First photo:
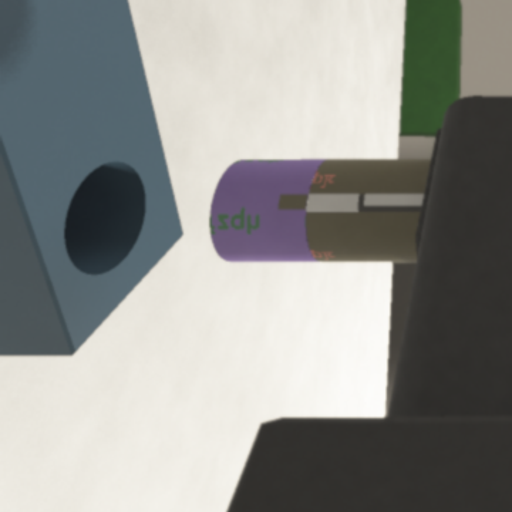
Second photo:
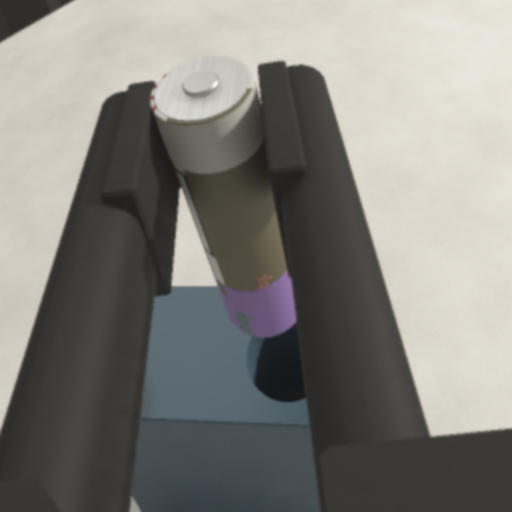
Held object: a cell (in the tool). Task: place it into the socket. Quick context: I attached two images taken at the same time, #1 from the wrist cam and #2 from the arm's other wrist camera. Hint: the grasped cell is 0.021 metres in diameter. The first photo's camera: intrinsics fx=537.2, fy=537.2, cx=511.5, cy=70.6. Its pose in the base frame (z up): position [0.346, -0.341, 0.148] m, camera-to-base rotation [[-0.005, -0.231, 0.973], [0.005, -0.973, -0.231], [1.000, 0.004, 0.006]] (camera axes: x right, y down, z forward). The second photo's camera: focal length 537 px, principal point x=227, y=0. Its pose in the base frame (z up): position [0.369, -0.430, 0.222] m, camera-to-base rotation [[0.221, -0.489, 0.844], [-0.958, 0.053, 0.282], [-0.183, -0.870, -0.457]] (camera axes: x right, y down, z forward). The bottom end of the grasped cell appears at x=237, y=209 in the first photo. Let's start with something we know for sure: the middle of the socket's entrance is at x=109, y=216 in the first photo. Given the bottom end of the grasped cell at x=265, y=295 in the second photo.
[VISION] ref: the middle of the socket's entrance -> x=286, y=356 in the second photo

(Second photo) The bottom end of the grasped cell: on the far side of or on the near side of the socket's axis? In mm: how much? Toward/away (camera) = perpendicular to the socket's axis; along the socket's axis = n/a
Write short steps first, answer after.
The second photo: tip at x=265, y=295, socket at x=286, y=356
The first photo: tip at x=237, y=209, socket at x=109, y=216
Let g be the gap along the axis, d the offset away from the second photo's camera, and s the offset to the right in the second photo
s ≈ -2.0 mm
In the second photo it looks 13.7 mm out along the axis: 0.48 g + 0.87 d + 0.01 s = 13.7
In the first photo it looks 21.7 mm out along the axis: 0.81 g + 0.37 d + 0.45 s = 21.7
Solving: g = 27.7 mm, d = 0.5 mm
So: far side, 0.5 mm
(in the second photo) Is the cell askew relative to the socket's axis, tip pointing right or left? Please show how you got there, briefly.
Tip at x=265, y=295
50 mm back along its center line: x=223, y=158
If it were straight, that would be at x=230, y=152
The difference has a component of 7.7 px left
At about 4.66 px/mm, that's 7.7 / 4.66 = 1.7 mm
Its back end leans asin(1.7 / 50) = 2° that way, so its tip points right
So: right
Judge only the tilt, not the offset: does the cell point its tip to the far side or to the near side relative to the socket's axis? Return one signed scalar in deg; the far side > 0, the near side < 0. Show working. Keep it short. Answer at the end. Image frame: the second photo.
Tip at x=265, y=295
50 mm back along its center line: x=223, y=158
If it were straight, that would be at x=230, y=152
The difference has a component of 3.7 px to the near side
At about 3.29 px/mm, that's 3.7 / 3.29 = 1.1 mm
Its back end leans asin(1.1 / 50) = 1° that way, so its tip points to the far side
So: 1
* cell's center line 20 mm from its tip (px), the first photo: x=330, y=209
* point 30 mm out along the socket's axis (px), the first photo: x=250, y=217
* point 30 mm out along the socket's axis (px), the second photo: x=271, y=289
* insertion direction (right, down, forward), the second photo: [0.18, 0.87, 0.46]
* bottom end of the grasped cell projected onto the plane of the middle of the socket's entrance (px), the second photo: x=279, y=356
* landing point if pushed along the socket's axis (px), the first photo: x=106, y=209
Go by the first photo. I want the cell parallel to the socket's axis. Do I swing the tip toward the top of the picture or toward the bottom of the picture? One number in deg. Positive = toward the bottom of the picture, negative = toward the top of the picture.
0
